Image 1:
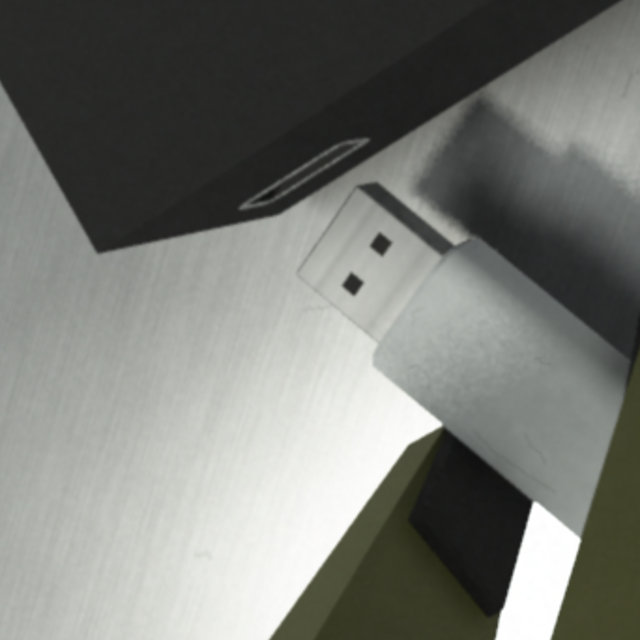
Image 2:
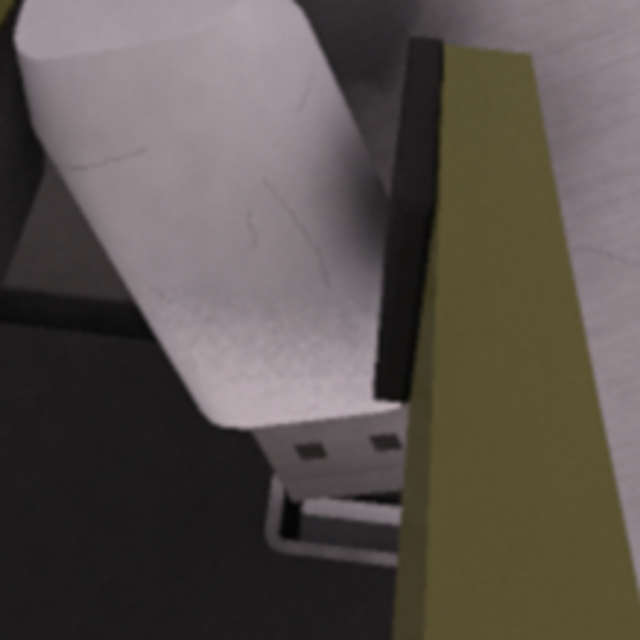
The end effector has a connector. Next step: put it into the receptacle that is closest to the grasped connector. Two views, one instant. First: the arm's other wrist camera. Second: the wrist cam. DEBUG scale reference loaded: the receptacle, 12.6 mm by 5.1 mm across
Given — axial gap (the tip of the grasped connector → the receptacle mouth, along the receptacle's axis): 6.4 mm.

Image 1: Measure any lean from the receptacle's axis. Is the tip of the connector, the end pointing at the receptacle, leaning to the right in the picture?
No
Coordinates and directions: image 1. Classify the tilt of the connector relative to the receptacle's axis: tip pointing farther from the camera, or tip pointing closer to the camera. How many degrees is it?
11 deg farther
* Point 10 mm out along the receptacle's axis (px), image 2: (381, 435)
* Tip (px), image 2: (377, 465)
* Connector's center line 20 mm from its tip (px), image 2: (282, 285)
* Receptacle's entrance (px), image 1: (304, 173)
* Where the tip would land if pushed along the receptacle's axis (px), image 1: (304, 173)
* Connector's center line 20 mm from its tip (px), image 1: (482, 348)
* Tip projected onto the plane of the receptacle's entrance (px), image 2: (369, 517)
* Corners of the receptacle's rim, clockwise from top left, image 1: (245, 205), (340, 144), (363, 141), (271, 200)
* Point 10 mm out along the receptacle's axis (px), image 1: (352, 256)
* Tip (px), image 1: (335, 226)
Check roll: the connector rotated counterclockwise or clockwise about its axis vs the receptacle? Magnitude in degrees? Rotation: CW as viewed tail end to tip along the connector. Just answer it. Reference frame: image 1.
0 deg
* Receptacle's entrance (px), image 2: (369, 517)
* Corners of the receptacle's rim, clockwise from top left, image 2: (286, 475), (460, 496), (456, 561), (277, 539)
